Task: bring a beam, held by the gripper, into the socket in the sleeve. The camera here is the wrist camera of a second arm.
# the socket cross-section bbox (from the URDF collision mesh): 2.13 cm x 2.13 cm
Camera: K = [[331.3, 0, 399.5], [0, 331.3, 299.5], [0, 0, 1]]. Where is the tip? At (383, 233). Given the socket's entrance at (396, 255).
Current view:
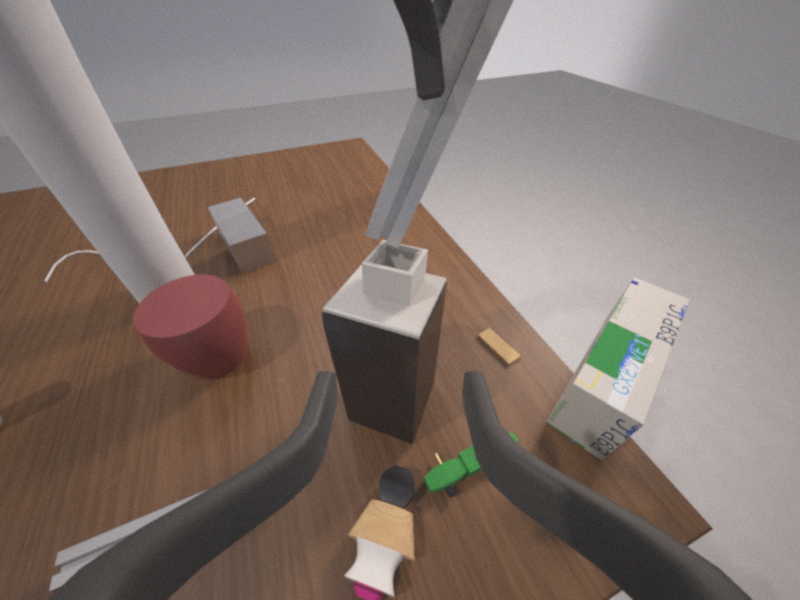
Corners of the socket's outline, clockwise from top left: (386, 243), (419, 251), (407, 269), (371, 260)
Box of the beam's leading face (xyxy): [365, 219, 400, 248]
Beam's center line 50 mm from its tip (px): (418, 151)
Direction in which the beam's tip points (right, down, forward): [-0.37, 0.69, 0.62]
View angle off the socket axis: 59 degrees
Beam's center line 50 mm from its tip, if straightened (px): (384, 142)
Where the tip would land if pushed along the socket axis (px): (383, 246)
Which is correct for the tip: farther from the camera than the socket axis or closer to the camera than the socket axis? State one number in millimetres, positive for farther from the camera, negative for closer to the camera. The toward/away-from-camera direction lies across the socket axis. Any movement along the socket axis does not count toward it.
11.1
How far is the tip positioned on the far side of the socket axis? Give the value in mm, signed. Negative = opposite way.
11.1
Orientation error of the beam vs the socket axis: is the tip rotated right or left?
Left
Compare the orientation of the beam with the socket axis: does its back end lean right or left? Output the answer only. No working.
Right
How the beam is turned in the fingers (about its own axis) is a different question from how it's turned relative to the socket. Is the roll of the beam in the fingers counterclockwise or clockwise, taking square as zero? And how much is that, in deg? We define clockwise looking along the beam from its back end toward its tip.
Counterclockwise, 16 degrees
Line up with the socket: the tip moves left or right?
Right
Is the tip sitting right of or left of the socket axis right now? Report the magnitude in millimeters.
Left, 7.6 mm
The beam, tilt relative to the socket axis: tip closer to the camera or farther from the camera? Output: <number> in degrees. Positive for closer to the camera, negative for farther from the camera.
-4
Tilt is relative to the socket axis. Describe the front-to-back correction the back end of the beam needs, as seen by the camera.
Leaning away from the camera
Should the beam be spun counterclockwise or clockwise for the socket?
Clockwise
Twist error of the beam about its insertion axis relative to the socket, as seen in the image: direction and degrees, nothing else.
counterclockwise 16°
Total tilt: 20 degrees
